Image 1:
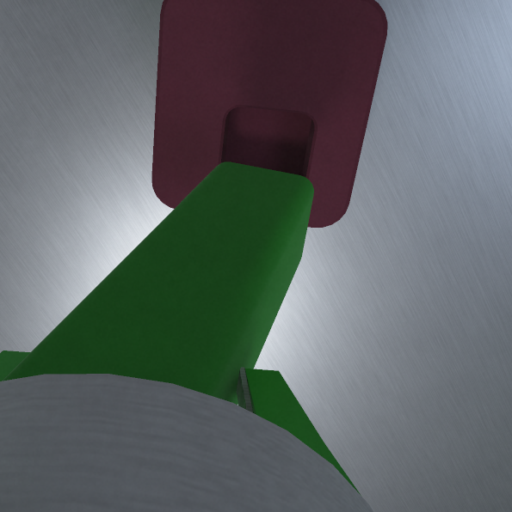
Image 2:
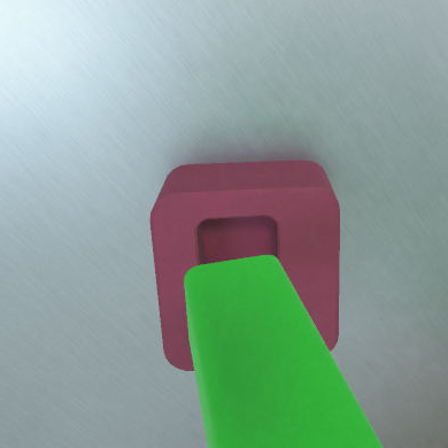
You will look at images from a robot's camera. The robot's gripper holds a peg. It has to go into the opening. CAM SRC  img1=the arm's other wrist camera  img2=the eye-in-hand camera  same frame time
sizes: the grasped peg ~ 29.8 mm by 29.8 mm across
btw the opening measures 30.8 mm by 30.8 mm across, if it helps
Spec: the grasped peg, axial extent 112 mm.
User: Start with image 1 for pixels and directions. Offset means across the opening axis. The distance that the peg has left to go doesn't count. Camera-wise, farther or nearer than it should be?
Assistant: Farther

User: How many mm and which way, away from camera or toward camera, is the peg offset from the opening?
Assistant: 5 mm away from the camera.

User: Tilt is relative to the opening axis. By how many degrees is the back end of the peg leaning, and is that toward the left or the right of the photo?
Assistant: 11°, toward the left.

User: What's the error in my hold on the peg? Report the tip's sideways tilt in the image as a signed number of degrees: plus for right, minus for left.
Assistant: 11°

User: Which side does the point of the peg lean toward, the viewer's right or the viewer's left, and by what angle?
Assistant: The viewer's right, 11°
